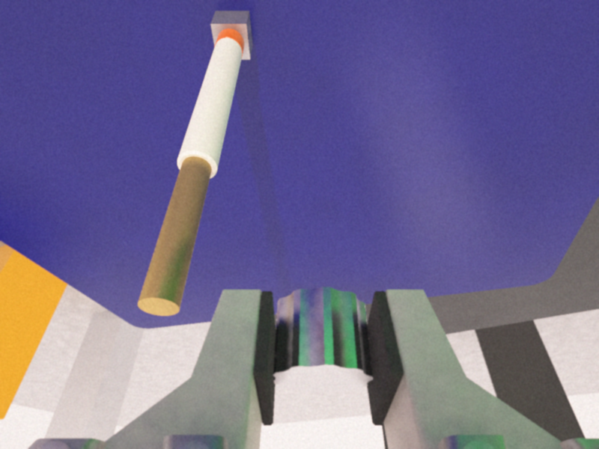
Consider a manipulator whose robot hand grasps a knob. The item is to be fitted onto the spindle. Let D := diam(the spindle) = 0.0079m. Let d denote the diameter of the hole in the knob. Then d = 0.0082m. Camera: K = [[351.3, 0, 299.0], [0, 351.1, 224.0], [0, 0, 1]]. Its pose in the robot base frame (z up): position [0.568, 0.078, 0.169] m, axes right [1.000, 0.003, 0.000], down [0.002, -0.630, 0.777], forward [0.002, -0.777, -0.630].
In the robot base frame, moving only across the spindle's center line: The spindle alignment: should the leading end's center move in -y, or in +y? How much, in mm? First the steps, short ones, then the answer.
Move right ≈ -31.1 mm, along [0.98, -0.18, 0.00]
Move away from the camera ≈ 6.7 mm, along [-0.18, -0.98, 0.00]
y: -31.1 × -0.18 + 6.7 × -0.98 = -1.0 mm
So: 1.0 mm -y
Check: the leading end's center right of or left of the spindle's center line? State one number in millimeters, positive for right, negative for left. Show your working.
Leading end at (320, 308), spindle at (158, 307)
Gap along the axis ≈ 0.6 mm
Pushed straight on, it lands at (320, 305)
Its miss has a component of 160.3 px right
Scale that way ≈ 5.15 px/mm
Offset = 160.3 / 5.15 = 31.1 mm
So: 31.1
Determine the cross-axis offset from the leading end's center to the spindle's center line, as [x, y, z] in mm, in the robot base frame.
[-31.8, -1.0, 0.0]
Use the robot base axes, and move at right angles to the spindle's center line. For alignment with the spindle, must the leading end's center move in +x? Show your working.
Move right ≈ -31.1 mm, along [0.98, -0.18, 0.00]
Move away from the camera ≈ 6.7 mm, along [-0.18, -0.98, 0.00]
x: -31.1 × 0.98 + 6.7 × -0.18 = -31.7 mm
So: no
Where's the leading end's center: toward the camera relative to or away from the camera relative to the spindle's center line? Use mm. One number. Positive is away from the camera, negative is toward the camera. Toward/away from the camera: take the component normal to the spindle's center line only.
-6.7
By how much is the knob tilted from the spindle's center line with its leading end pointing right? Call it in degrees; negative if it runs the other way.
1
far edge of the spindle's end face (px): (161, 315)
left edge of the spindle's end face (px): (137, 305)
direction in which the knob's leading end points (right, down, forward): [0.02, -0.78, 0.62]
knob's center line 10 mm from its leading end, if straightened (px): (322, 360)
